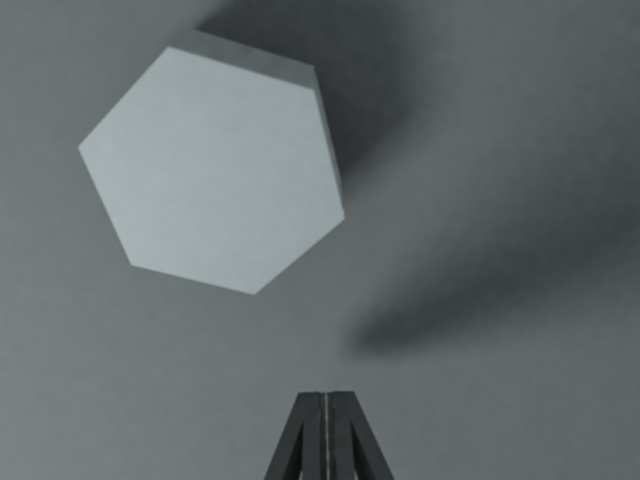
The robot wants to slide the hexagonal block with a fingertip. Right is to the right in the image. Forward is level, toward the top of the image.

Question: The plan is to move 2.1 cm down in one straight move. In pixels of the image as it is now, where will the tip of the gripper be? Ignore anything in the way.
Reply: [324, 332]

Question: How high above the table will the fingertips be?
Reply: -1.1 cm

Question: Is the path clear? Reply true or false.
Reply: false

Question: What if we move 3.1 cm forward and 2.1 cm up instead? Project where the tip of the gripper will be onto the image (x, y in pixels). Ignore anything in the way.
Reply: [331, 336]

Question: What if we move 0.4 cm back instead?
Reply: [326, 423]

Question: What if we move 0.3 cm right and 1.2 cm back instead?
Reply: [341, 453]
